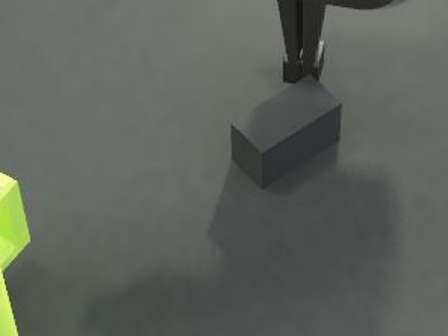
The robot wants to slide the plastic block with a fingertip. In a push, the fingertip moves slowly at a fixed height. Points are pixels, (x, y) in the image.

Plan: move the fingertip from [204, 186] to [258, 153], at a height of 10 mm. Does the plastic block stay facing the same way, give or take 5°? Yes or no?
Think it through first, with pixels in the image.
In the image, it goes mostly right.
The center of mass is at [286, 131]. Projected to the push's height, it's at [286, 136].
The push's line passes through the center of mass.
Pushing right, through the center of mass, slides it with almost no turn.
Answer: Yes
